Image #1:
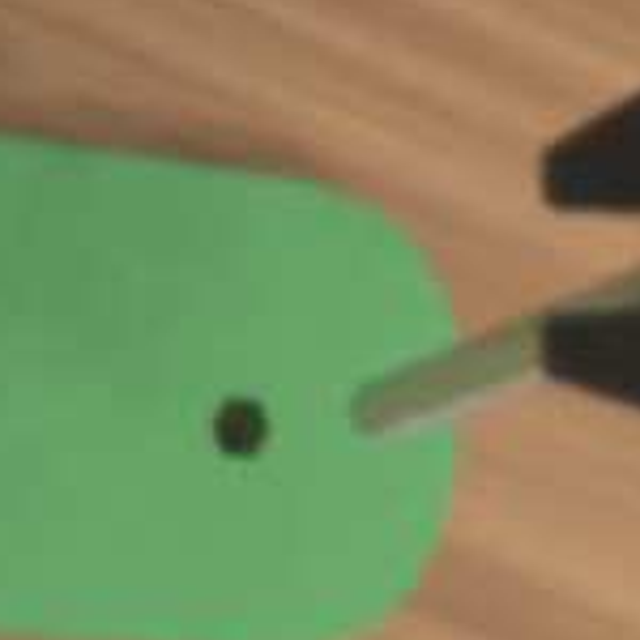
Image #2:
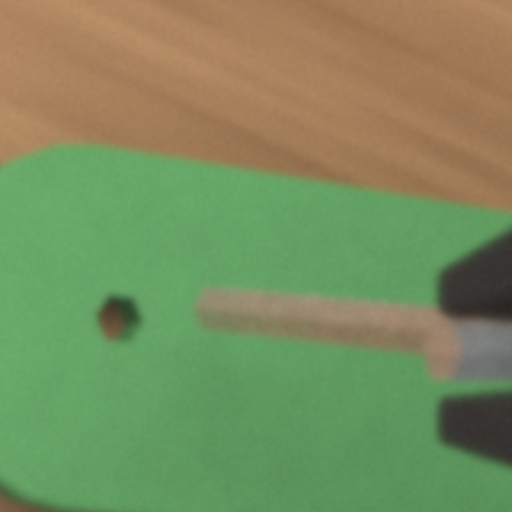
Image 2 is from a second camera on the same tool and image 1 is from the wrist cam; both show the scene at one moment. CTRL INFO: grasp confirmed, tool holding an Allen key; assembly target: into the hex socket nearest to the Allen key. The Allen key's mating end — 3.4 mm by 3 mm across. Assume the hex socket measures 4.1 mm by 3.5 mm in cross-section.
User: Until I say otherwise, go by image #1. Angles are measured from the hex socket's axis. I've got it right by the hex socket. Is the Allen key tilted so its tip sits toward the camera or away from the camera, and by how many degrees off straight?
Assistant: Tip away from the camera, 6°

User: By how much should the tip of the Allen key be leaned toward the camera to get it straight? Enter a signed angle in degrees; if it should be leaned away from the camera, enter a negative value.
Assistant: 6°

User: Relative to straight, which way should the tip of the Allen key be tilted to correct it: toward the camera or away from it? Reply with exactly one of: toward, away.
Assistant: toward

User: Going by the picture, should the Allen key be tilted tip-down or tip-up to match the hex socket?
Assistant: tip-up

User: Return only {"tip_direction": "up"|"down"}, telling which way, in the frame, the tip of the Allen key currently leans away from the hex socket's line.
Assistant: {"tip_direction": "down"}
